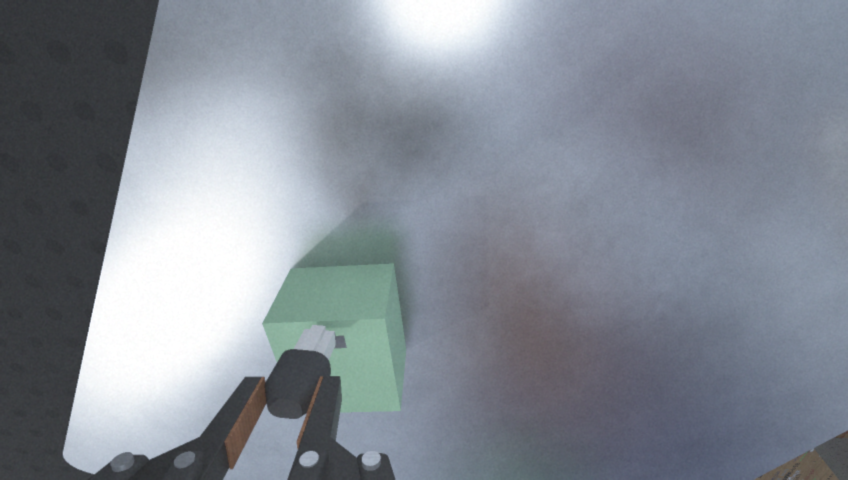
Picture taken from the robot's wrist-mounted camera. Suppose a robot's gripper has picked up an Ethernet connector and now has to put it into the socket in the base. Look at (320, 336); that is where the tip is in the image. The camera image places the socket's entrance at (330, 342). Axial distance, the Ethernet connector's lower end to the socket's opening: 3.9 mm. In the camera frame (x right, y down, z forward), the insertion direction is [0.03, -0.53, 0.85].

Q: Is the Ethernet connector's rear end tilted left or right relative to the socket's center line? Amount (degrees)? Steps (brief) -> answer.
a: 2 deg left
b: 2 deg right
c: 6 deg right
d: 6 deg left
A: Tip at (320, 336)
30 mm back along its center line: (290, 397)
If it were straight, that would be at (298, 402)
The difference has a component of 9.4 px left
At about 3.13 px/mm, that's 9.4 / 3.13 = 3.0 mm
Its rear end leans asin(3.0 / 30) = 6° that way, so its tip points right
Final answer: d

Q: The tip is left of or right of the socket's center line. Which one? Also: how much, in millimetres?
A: 4.6 mm left

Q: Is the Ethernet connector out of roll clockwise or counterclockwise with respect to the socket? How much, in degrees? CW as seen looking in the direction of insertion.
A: 5 deg clockwise

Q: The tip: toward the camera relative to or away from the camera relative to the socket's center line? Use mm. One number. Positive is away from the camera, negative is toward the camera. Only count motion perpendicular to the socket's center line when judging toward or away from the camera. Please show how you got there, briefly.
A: Tip at (320, 336), socket at (330, 342)
Gap along the axis ≈ 3.9 mm
Pushed straight in, it lands at (322, 329)
Its miss has a component of 10.7 px toward the camera
Scale that way ≈ 1.79 px/mm
Offset = 10.7 / 1.79 = 6.0 mm
Final answer: -6.0
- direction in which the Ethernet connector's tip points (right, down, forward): [0.11, -0.46, 0.88]
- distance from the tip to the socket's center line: 7.5 mm
